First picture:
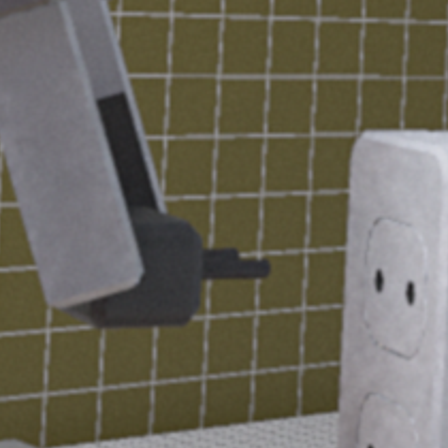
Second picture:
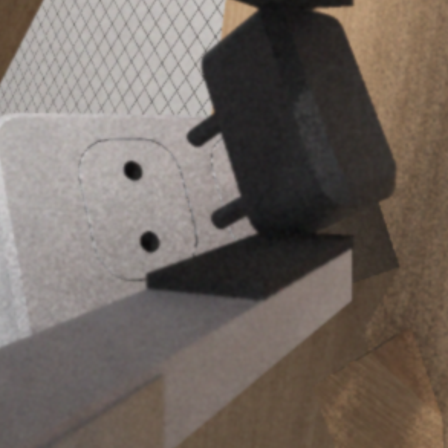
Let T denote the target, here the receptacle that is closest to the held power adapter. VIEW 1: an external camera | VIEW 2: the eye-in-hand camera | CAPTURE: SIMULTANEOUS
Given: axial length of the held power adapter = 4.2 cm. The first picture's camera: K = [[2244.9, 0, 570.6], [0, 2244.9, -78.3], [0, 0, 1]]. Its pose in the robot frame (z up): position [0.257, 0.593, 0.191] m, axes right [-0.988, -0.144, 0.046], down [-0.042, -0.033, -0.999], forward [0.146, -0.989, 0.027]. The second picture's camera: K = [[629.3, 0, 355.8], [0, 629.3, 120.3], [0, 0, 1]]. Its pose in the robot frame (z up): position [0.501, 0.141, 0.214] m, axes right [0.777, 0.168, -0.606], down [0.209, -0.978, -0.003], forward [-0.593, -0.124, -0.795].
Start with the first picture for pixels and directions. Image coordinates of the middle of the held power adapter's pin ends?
(252, 262)

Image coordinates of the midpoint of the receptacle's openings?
(394, 287)

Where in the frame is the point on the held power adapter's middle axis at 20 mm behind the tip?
(165, 264)

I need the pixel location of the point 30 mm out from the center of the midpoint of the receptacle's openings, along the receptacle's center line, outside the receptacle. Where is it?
(268, 289)

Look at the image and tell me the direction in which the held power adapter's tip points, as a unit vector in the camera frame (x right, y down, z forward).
[0.87, 0.05, 0.48]

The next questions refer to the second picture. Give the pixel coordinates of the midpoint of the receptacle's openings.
(141, 205)

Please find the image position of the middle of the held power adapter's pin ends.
(205, 179)

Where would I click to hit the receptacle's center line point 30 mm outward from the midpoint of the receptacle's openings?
(212, 164)

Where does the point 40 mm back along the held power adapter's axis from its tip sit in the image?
(334, 97)

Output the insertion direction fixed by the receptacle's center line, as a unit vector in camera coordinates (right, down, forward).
[-0.73, 0.39, 0.56]

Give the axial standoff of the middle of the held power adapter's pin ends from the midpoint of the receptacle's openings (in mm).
33 mm

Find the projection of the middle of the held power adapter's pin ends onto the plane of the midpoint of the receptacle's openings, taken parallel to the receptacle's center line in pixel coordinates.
(125, 223)

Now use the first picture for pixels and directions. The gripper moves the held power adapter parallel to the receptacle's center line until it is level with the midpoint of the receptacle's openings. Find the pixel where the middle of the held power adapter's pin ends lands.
(389, 260)

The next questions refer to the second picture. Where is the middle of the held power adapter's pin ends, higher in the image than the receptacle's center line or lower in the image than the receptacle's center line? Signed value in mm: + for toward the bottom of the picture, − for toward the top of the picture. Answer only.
2

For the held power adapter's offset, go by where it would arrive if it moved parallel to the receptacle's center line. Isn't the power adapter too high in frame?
No

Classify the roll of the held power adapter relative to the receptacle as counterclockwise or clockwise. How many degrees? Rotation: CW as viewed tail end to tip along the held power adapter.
0 deg

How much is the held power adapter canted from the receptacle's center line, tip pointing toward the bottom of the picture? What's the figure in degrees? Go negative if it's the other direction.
2

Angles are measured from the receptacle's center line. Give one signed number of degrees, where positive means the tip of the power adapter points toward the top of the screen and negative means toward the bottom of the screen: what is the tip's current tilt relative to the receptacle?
-2

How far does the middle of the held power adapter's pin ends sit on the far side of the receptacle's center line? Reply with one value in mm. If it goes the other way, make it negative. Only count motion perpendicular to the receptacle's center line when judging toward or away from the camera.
-6

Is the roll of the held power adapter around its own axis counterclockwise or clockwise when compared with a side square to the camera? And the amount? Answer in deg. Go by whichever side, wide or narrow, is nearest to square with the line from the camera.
clockwise, 22 deg

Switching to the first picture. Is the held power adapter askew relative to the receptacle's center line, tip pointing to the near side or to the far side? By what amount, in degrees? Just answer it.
far side, 2 deg

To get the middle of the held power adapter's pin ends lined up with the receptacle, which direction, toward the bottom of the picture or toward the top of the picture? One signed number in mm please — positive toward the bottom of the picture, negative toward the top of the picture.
6

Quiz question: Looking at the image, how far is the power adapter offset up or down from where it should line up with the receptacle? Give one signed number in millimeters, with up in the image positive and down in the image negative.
+6 mm
